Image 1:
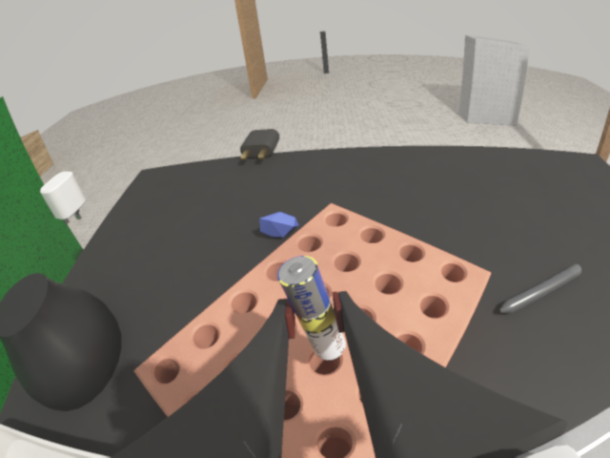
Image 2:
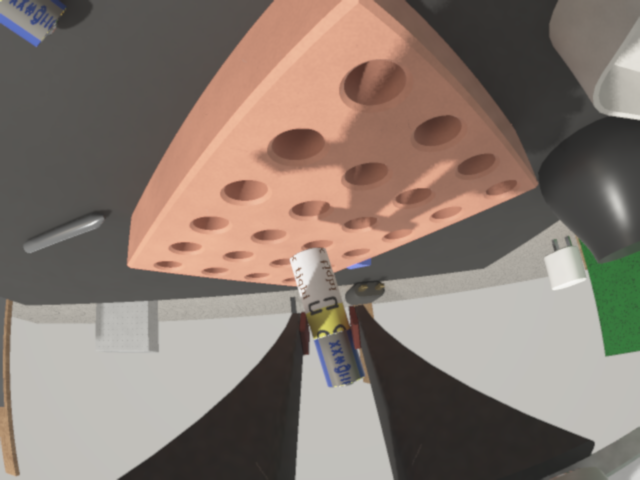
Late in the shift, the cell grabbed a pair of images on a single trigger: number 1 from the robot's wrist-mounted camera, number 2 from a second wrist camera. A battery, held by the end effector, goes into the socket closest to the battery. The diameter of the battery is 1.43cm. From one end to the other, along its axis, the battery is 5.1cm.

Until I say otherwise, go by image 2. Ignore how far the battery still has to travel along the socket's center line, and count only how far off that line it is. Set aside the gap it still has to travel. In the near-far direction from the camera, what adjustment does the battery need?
Move it farther from the camera.
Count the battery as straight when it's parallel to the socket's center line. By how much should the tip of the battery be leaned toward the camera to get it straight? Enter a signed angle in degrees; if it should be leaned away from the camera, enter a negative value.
-4°
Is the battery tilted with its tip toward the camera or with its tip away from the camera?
It's tilted 4° with its tip toward the camera.
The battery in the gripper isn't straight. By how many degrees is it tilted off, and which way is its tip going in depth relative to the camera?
4°, tip toward the camera
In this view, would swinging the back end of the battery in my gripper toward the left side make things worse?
No
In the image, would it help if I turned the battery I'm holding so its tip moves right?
Yes
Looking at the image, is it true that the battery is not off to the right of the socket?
Yes
